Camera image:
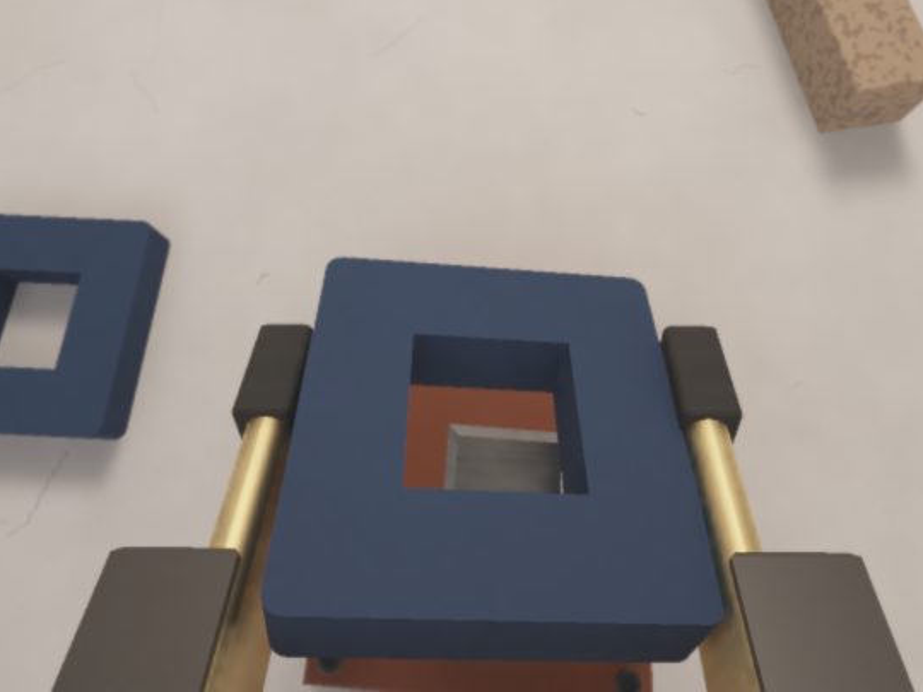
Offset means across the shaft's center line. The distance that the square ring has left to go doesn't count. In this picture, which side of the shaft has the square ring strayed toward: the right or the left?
It has strayed toward the left.

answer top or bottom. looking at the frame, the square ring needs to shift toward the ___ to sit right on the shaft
bottom

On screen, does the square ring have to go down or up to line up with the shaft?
Down

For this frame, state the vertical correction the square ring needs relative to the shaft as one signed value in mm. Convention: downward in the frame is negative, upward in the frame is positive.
-5.8 mm

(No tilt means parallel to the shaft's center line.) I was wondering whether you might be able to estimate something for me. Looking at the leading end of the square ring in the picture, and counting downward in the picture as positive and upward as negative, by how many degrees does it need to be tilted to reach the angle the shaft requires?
-26°

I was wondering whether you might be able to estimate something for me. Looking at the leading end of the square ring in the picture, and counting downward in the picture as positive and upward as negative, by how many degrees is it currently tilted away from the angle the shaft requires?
+26°

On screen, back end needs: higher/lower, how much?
Lower, 26°

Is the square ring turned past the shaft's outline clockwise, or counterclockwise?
counterclockwise

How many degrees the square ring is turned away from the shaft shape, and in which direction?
4° counterclockwise

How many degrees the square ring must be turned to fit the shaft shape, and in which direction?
4° clockwise

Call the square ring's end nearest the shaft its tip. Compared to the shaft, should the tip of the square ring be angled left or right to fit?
Right.
